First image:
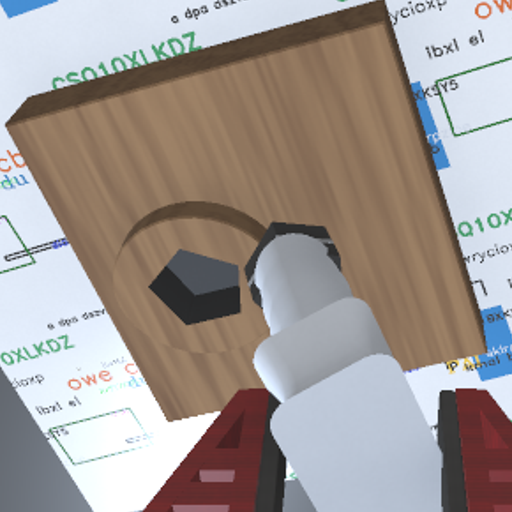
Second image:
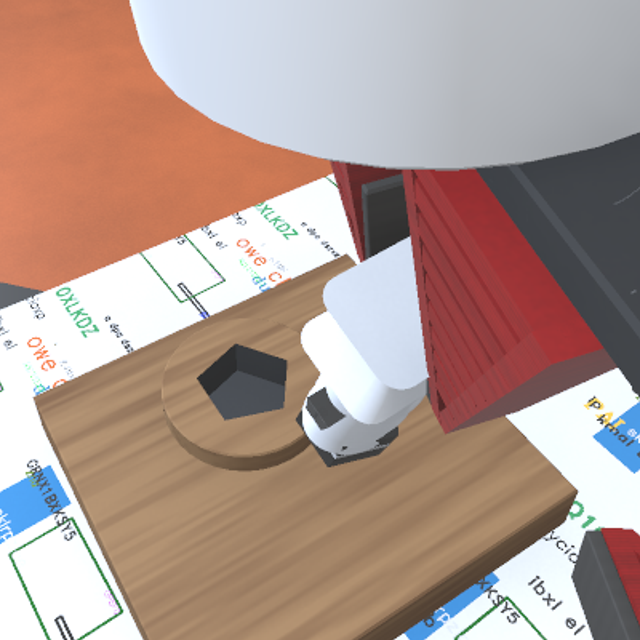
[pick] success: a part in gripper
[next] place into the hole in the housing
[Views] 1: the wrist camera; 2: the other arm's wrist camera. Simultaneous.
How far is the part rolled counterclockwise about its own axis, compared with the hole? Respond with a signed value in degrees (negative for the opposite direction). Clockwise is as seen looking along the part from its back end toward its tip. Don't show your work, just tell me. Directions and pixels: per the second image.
4
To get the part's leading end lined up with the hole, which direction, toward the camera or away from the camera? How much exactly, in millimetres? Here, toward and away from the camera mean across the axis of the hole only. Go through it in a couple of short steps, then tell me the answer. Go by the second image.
The second image: tip at [340, 425], hole at [245, 381]
The first image: tip at [289, 256], hole at [198, 288]
Let g be the gap along the axis, d the offset away from the second image's camera, and s the offset to the right in the second image
s ≈ 21.1 mm
In the second image it looks -10.2 mm out along the axis: 0.6 g + 0.8 d - 0.07 s = -10.2
In the first image it looks 16.4 mm across the axis (right is positive): -1.0 d - 0.02 s = 16.4
Solving: g = 7.9 mm, d = -16.8 mm
Answer: Away, 16.8 mm
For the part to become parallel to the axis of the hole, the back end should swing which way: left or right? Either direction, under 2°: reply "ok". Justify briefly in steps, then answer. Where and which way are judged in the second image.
Tip at [340, 425]
30 mm back along its center line: [382, 370]
If it were straight, that would be at [347, 333]
The difference has a component of 33.4 px right
At about 5.43 px/mm, that's 33.4 / 5.43 = 6.2 mm
Its back end leans asin(6.2 / 30) = 12° that way, so its tip points left
Answer: Left
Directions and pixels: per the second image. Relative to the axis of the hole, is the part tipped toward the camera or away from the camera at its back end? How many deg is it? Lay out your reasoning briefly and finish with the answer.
Tip at [340, 425]
30 mm back along its center line: [382, 370]
If it were straight, that would be at [347, 333]
The difference has a component of 31.4 px toward the camera
At about 4.29 px/mm, that's 31.4 / 4.29 = 7.3 mm
Its back end leans asin(7.3 / 30) = 14° that way, so its tip points away from the camera
Answer: Toward, 14°
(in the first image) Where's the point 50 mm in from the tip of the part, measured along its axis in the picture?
[352, 413]
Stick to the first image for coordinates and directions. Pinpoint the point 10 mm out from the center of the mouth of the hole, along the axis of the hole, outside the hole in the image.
[189, 318]
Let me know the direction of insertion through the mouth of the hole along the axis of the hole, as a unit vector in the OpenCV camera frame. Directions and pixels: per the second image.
[0.02, 0.75, 0.66]
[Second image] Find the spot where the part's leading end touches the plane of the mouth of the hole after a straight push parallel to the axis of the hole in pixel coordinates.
[338, 446]
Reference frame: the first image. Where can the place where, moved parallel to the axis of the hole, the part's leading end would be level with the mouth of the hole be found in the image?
[293, 233]
